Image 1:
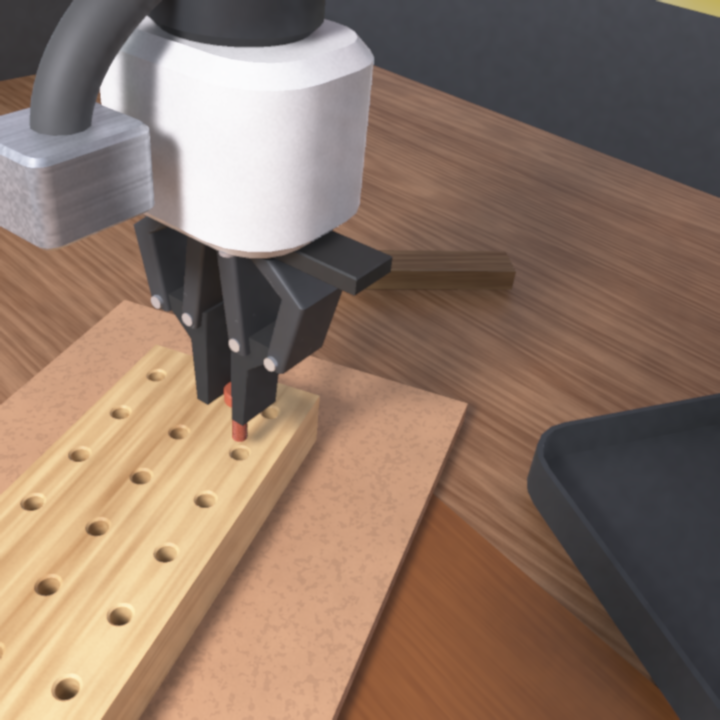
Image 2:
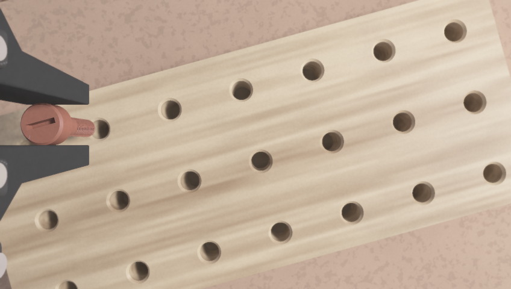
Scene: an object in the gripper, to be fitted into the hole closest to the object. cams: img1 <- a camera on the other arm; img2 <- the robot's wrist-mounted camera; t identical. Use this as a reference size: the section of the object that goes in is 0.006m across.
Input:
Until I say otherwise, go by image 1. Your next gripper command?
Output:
It's lined up and straight, so slide it straight in.

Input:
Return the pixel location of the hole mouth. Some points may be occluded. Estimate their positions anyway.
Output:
(240, 452)

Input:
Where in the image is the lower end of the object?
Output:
(239, 437)

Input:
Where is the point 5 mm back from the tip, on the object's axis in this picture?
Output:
(239, 427)

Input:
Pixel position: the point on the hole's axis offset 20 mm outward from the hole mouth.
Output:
(239, 413)

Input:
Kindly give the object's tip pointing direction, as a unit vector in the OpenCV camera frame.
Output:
[-0.08, 0.79, 0.60]

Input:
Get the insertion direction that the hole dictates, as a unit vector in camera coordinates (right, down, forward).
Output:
[-0.09, 0.79, 0.60]

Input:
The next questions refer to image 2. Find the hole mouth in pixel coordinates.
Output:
(98, 129)

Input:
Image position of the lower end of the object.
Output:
(86, 128)

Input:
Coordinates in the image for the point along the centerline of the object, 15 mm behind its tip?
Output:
(60, 125)

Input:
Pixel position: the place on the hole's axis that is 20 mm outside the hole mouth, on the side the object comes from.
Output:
(66, 126)

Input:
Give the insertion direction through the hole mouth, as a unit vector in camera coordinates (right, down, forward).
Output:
[0.00, 0.00, 1.00]

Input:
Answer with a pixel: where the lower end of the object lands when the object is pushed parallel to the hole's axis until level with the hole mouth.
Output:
(98, 129)

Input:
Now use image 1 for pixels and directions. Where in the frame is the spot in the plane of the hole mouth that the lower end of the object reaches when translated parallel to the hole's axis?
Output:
(239, 452)

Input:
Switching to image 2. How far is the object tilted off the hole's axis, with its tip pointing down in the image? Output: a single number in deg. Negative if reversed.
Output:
0
